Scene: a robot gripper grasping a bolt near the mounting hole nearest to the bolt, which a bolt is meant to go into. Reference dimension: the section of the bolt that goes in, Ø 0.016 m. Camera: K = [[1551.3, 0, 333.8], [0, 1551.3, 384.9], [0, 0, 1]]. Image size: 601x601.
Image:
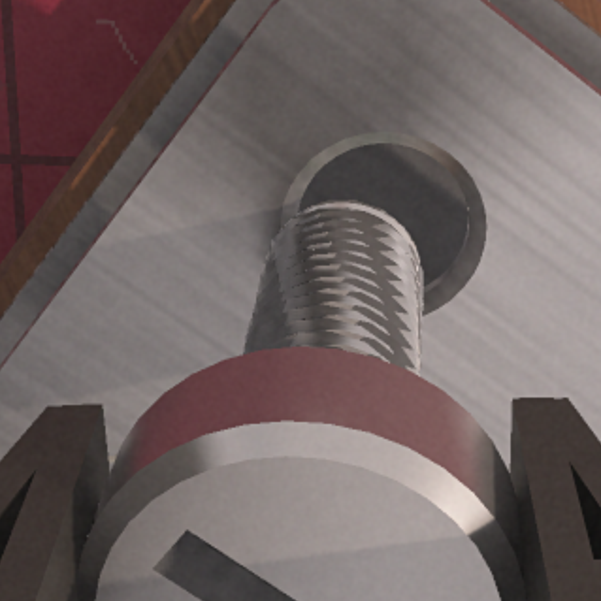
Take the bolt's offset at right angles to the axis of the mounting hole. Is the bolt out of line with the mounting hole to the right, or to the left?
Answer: left
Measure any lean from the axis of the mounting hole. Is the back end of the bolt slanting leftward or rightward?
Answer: It slants leftward.
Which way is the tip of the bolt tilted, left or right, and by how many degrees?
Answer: Right, 2 degrees
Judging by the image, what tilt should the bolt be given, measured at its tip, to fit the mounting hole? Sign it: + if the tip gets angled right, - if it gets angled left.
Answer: -2°
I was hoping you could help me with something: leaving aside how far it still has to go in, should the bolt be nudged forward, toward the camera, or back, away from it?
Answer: forward
